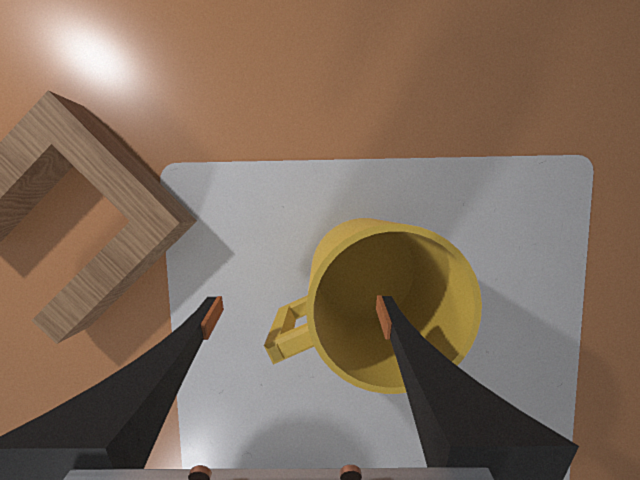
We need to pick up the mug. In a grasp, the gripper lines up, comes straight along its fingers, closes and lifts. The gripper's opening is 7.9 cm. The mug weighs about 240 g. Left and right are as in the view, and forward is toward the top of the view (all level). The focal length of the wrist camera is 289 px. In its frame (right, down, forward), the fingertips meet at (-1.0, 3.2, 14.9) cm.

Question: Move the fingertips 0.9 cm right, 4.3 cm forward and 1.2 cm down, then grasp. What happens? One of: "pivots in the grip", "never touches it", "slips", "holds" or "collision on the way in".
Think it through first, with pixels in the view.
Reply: Open fingertips: (243, 217) and (389, 217)
Their height above the table: 7.1 cm
Way in: a finger hits the mug at (413, 233).
Answer: collision on the way in
